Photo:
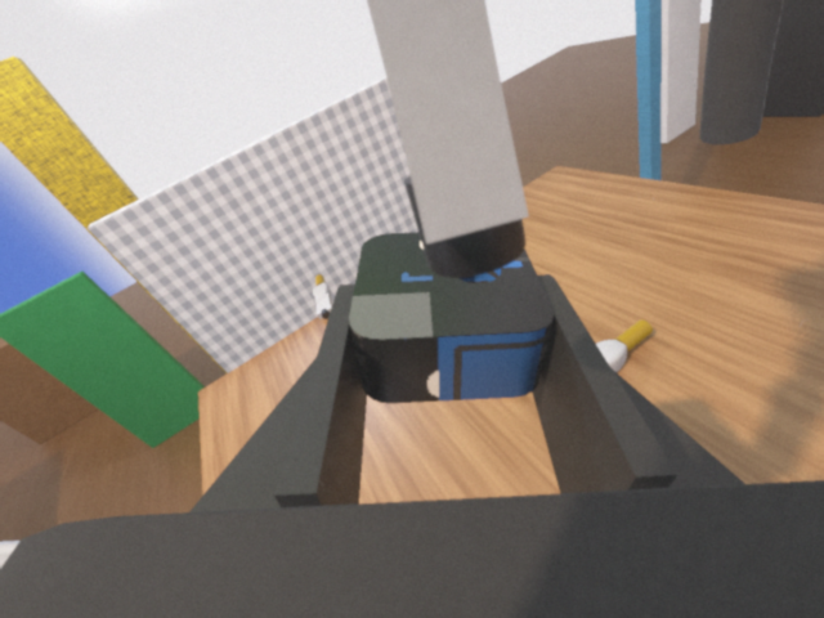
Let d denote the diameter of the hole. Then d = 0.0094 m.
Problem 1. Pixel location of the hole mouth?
(476, 269)
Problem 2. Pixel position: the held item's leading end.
(476, 256)
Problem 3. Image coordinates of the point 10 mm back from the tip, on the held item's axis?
(451, 144)
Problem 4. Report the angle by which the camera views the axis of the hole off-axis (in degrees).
57
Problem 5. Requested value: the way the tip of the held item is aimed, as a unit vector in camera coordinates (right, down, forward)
[0.27, 0.85, 0.45]
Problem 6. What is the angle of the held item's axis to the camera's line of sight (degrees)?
68
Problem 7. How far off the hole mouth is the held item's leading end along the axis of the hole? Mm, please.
22.9 mm
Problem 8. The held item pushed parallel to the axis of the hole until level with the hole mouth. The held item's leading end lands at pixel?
(467, 410)
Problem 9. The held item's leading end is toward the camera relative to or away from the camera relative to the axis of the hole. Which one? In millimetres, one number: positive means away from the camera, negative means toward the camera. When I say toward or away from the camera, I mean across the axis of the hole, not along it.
-33.5
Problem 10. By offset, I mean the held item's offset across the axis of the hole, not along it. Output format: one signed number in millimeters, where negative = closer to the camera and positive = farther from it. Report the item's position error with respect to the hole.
-33.5
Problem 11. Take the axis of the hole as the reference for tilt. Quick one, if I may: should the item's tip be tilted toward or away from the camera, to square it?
Away
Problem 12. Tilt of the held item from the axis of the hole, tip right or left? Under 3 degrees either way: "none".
Right
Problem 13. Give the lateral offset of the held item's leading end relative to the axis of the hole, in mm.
33.5
